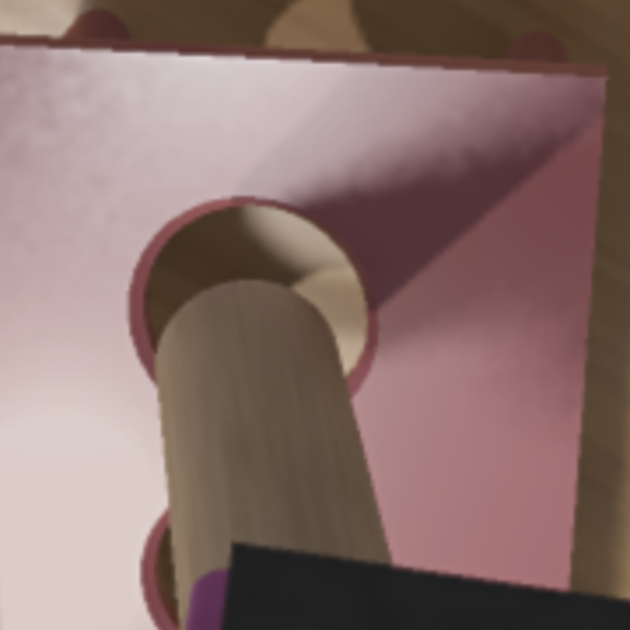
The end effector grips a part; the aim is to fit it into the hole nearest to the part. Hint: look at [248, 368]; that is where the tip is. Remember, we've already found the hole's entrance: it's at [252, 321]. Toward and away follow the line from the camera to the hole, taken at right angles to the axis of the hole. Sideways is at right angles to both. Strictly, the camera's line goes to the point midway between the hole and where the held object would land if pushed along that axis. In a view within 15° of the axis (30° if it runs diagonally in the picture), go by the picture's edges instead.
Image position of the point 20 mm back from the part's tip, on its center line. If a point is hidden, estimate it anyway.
[271, 503]

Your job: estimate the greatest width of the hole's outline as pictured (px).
229 px

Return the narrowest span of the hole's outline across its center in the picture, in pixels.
209 px

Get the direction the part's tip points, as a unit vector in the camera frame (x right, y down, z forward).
[-0.12, -0.59, 0.80]

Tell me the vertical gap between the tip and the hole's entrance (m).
0.0093 m

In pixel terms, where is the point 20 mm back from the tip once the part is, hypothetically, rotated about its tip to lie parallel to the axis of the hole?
[197, 494]

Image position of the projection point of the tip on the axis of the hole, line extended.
[231, 371]

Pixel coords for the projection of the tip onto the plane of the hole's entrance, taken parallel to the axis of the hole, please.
[268, 317]

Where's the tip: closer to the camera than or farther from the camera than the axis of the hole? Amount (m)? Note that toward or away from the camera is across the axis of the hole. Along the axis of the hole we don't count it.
Closer, 0.0007 m

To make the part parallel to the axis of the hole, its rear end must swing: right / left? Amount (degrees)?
Left, 13 deg
